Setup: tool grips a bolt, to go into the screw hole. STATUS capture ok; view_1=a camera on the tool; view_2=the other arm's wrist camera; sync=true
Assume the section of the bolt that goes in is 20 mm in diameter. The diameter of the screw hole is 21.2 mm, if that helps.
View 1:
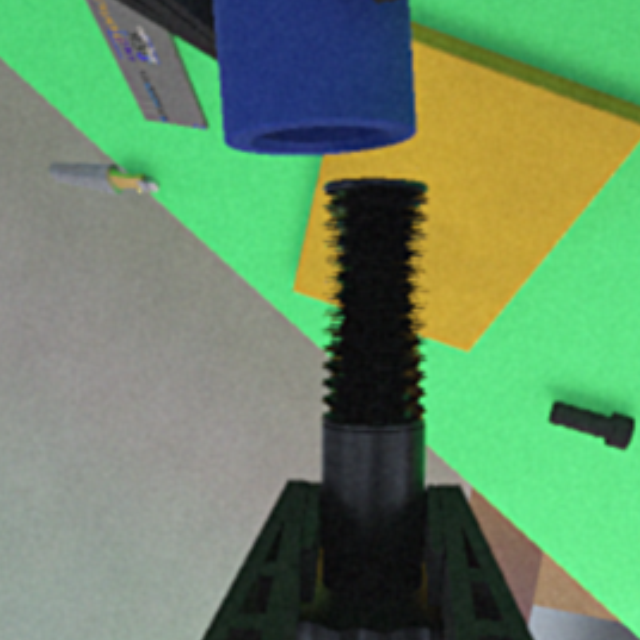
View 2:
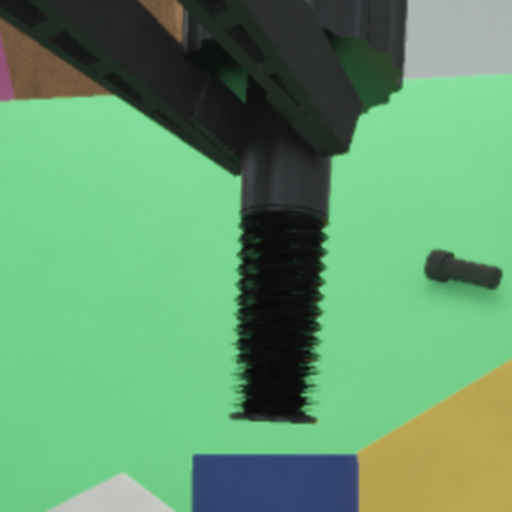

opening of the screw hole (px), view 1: (321, 140)
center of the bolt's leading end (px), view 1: (376, 183)
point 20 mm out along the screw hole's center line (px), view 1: (328, 258)
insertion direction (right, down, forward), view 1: [-0.06, -1.00, -0.07]
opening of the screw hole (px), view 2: (275, 454)
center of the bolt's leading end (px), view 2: (272, 422)
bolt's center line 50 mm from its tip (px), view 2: (285, 189)
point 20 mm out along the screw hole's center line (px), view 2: (275, 352)
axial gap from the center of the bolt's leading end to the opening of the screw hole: 6.8 mm
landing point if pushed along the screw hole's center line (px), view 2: (272, 454)
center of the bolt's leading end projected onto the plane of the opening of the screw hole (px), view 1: (373, 146)

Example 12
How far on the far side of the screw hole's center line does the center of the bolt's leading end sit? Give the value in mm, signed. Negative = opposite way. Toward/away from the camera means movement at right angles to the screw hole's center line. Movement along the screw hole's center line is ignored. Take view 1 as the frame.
9.1

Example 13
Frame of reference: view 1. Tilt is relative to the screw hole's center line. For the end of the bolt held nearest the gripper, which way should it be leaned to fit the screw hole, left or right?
right

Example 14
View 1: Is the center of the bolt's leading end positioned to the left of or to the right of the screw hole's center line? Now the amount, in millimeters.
right, 9.1 mm

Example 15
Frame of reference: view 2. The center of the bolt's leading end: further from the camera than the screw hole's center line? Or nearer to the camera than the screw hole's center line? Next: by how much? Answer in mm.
further, 12.9 mm

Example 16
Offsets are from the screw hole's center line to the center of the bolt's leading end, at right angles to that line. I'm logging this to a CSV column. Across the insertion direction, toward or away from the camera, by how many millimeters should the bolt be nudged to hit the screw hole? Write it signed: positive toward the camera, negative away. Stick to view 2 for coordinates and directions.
12.9
